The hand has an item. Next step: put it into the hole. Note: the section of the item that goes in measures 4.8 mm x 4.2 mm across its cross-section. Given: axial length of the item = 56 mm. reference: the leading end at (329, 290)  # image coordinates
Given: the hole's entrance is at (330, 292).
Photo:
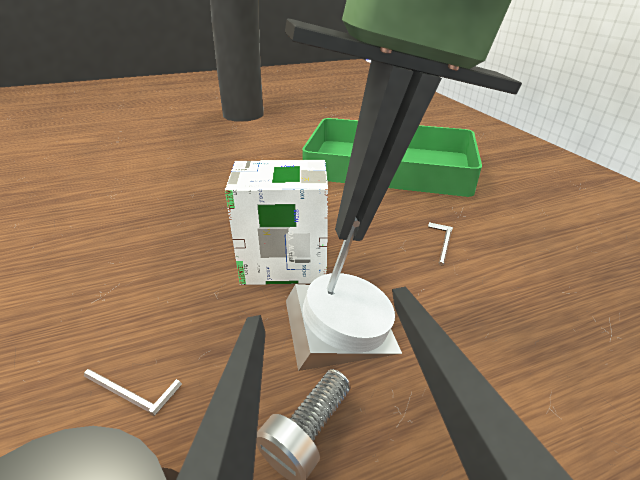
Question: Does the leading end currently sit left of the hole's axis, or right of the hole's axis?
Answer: Left

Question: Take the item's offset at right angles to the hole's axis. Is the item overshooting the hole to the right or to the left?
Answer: left

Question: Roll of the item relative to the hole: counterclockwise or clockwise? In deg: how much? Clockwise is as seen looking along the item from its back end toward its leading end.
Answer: Can't tell exactly from this view: probably between 17.0° clockwise and 33.0° counterclockwise. I'd look again from closer, or from another side.

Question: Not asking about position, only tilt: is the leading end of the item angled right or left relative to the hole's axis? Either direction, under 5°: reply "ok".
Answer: ok

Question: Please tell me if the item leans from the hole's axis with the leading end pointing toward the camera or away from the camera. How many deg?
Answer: Toward, 1.0°

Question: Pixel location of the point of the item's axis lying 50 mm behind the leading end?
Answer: (353, 226)

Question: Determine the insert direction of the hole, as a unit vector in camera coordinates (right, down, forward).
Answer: [-0.25, 0.81, 0.53]

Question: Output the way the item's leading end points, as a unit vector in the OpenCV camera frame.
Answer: [-0.26, 0.82, 0.51]

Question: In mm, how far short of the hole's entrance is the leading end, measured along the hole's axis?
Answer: 1.6 mm

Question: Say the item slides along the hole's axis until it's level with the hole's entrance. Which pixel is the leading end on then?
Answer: (329, 291)

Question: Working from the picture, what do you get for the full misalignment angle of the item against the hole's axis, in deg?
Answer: 1.3°
